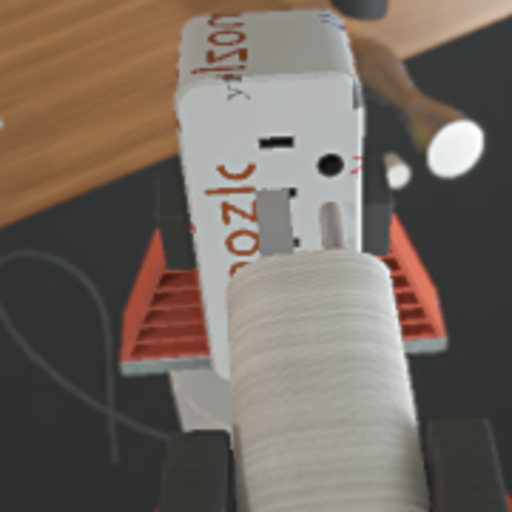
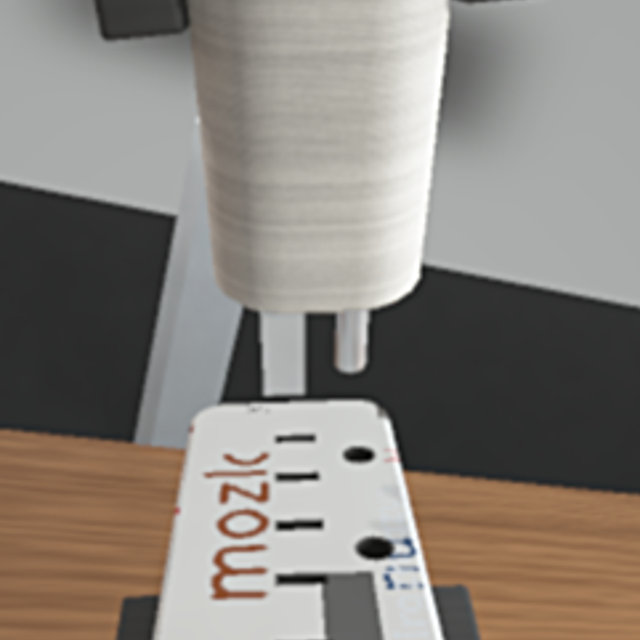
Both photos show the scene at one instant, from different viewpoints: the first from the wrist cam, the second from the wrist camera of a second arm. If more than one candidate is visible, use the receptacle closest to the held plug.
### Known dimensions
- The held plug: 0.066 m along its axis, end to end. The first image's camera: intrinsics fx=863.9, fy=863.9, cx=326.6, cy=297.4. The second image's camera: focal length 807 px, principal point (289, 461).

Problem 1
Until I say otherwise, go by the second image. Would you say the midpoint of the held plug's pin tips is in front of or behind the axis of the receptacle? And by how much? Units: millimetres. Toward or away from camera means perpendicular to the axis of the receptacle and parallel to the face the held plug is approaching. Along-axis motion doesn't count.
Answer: 1 mm behind
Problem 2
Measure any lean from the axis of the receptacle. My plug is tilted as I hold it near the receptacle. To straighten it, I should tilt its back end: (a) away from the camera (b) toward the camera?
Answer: a
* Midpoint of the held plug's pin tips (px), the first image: (299, 210)
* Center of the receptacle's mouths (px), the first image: (302, 167)
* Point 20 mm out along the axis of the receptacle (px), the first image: (309, 223)
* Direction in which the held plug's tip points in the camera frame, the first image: [-0.10, -0.82, 0.57]
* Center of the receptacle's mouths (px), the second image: (325, 456)
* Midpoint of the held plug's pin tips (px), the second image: (314, 366)
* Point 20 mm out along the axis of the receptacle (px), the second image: (324, 351)
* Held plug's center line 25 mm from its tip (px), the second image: (315, 230)
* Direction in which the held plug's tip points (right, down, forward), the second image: [0.02, 0.69, 0.72]
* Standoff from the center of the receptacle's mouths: 17 mm
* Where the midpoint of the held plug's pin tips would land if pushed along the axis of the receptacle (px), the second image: (315, 453)
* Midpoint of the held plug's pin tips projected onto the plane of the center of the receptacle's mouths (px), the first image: (294, 163)
